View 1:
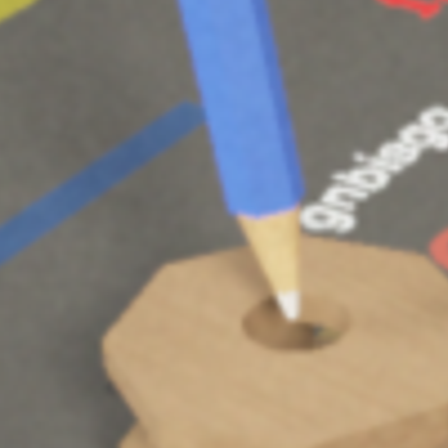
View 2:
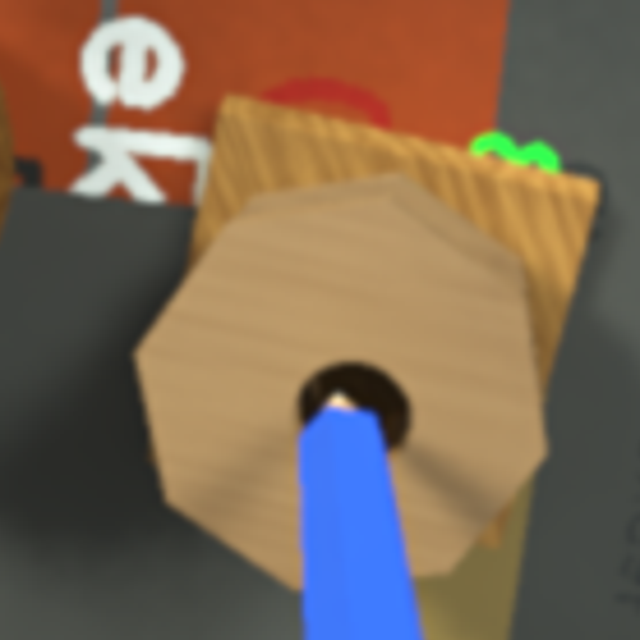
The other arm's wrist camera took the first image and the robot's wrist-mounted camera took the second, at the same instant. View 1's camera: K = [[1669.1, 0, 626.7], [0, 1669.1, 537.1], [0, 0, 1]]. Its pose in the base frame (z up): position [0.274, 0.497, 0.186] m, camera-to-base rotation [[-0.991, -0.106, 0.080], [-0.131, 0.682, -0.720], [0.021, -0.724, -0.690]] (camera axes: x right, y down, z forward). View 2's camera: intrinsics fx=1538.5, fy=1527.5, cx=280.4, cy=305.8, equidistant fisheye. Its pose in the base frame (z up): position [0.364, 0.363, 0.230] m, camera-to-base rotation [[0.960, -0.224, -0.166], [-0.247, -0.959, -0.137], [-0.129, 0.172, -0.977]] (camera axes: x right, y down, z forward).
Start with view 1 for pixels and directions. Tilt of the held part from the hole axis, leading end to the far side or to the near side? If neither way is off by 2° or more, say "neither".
Near side

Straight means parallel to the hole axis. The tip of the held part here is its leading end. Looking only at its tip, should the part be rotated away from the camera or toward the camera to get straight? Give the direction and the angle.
Away from the camera, 4.4°

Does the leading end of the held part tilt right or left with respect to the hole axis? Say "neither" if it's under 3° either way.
Right

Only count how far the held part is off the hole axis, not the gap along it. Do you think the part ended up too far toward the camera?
Yes
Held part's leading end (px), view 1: [293, 317]
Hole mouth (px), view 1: [297, 321]
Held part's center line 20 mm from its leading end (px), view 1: [261, 175]
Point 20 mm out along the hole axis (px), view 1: [286, 187]
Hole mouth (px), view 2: [352, 418]
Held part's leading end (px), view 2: [337, 400]
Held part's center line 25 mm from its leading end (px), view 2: [346, 473]
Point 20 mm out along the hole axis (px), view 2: [333, 476]
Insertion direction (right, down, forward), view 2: [0.14, -0.24, 0.96]
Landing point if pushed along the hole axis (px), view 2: [340, 392]
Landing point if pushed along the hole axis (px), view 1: [294, 336]
